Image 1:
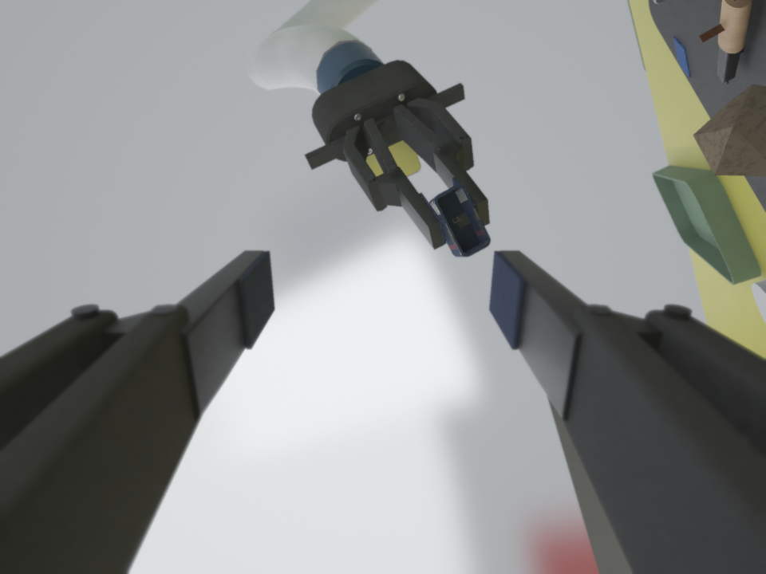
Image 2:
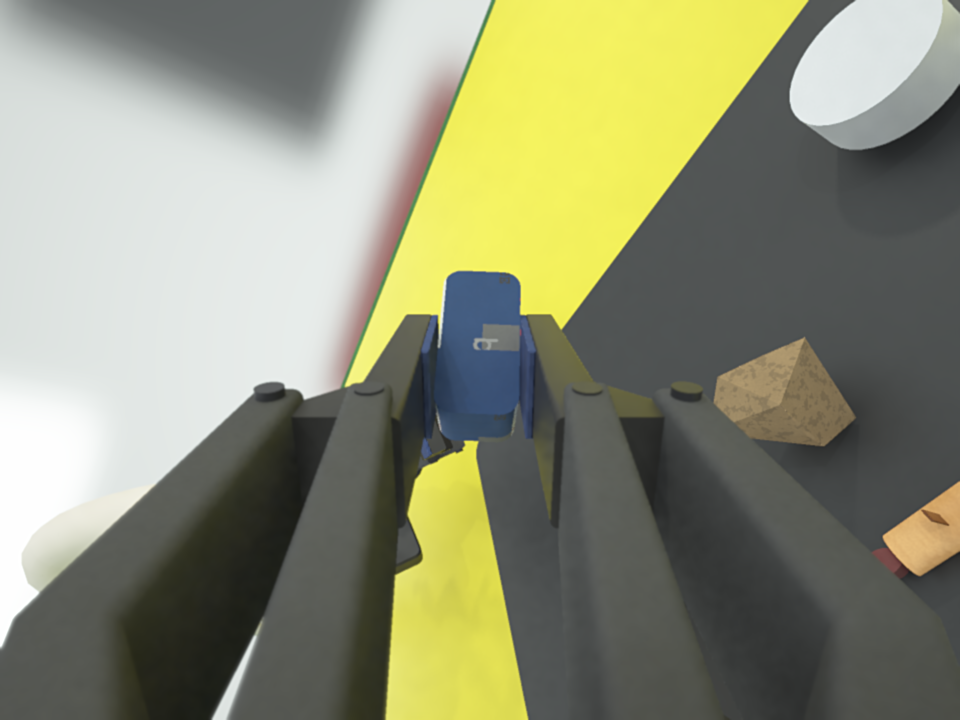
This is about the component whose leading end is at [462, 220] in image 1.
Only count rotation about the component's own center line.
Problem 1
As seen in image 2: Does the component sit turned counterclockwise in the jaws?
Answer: no
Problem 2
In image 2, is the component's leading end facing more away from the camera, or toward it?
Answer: away
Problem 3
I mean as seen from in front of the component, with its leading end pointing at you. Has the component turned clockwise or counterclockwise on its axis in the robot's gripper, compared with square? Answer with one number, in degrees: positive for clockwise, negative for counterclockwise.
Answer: -3
